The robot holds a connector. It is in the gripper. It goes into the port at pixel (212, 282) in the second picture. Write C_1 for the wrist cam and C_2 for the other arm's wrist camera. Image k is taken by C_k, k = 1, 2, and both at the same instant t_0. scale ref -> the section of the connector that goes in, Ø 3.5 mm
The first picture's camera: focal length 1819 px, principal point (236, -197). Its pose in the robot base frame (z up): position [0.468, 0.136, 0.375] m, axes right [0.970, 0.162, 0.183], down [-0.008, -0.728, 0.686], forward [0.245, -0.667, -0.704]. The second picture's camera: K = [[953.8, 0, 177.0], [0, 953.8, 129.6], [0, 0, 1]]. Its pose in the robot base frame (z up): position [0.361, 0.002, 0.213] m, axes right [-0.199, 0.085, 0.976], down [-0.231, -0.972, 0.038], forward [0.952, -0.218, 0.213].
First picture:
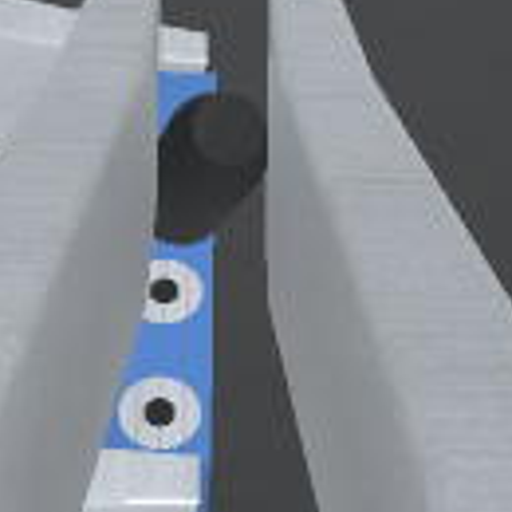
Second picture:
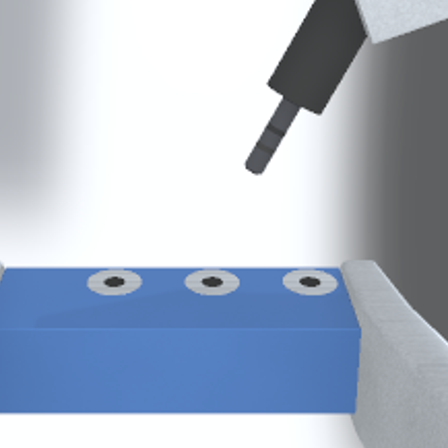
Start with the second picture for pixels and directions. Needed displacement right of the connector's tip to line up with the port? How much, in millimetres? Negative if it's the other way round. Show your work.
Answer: Tip at (251, 171), port at (212, 282)
Gap along the axis ≈ 21.2 mm
Pushed straight in, it lands at (248, 283)
Its miss has a component of 36.6 px right
Scale that way ≈ 5.68 px/mm
Offset = 36.6 / 5.68 = 6.4 mm
Final answer: -6.4

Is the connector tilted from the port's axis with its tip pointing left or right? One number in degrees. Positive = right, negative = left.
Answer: -28

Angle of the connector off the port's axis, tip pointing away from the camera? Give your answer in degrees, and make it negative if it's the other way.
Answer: -9
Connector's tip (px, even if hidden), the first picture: (164, 220)
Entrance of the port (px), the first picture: (164, 290)
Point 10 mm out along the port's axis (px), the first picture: (166, 238)
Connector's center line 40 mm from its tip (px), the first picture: (218, 144)
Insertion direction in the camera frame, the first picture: [-0.06, 0.79, 0.61]
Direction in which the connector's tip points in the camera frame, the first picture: [-0.16, 0.39, 0.91]
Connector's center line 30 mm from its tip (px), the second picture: (342, 15)
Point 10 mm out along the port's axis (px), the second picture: (212, 230)
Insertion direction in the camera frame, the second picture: [0.00, 0.95, 0.32]
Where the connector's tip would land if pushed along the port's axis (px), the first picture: (158, 334)

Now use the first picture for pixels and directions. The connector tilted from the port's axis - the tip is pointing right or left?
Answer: Left
